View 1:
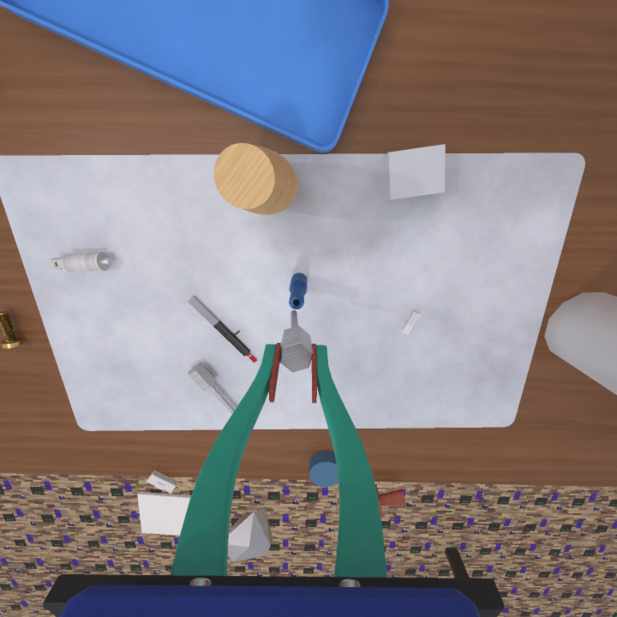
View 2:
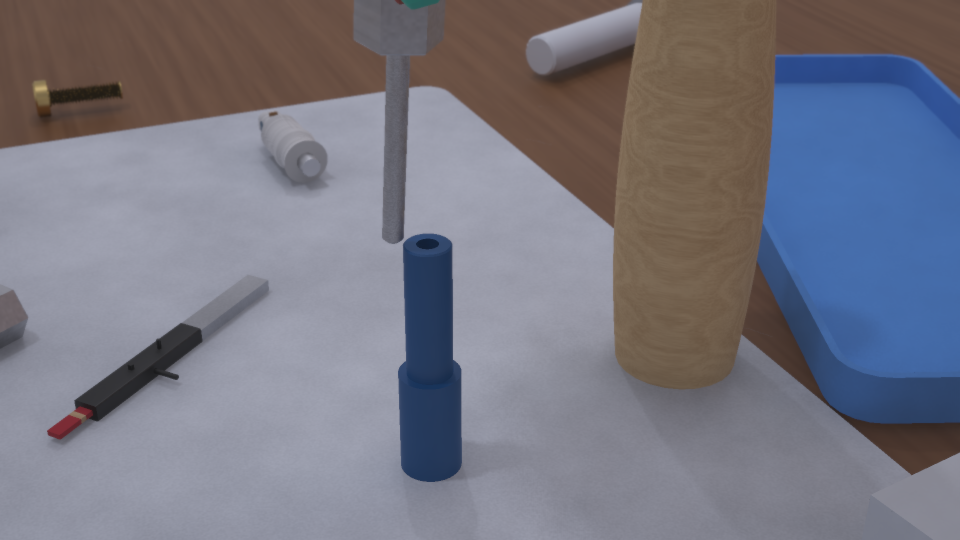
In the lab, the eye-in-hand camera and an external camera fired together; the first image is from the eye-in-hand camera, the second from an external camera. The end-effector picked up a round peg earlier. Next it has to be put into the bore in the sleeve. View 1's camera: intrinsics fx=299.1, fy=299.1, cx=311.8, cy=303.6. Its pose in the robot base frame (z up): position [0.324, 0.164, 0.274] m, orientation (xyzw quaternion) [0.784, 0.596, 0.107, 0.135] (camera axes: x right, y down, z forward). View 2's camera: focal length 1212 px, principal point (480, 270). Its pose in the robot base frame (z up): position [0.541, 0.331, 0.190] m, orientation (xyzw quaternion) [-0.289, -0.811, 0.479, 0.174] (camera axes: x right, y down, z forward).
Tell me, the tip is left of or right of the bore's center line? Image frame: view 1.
Left

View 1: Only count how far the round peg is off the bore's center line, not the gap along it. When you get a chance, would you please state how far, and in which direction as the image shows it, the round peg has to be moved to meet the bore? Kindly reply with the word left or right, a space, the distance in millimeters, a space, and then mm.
right 1 mm

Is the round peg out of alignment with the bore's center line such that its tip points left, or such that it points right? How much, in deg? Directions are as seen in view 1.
4° left

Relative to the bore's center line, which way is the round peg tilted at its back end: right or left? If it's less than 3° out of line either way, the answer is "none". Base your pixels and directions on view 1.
Right

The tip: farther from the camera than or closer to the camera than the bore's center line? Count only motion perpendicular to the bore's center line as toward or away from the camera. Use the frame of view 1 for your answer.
Farther

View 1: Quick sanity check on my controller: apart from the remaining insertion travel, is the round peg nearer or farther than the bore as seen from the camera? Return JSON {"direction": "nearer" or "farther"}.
{"direction": "farther"}

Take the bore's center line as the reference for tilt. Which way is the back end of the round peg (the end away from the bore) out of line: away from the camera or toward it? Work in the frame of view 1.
Toward it

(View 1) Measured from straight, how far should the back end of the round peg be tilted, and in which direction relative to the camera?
2°, away from the camera

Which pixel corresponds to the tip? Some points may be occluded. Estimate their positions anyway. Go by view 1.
(293, 312)

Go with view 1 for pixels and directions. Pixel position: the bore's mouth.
(296, 302)

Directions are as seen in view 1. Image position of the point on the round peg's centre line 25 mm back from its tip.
(294, 325)

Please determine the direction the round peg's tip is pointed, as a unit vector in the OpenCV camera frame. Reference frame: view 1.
[-0.08, -0.31, 0.95]

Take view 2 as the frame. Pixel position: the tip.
(392, 240)

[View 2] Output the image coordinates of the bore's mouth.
(427, 243)

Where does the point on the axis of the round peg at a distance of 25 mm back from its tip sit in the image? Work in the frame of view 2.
(395, 140)

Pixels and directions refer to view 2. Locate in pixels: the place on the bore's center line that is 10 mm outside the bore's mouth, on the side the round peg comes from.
(426, 204)

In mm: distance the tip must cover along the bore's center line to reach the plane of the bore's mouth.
2 mm

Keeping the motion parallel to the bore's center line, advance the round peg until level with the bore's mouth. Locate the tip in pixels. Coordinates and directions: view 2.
(393, 246)

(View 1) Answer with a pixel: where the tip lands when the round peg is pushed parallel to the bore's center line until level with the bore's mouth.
(293, 312)

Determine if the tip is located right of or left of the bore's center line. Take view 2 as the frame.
Left

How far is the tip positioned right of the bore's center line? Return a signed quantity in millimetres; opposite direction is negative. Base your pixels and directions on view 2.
-8
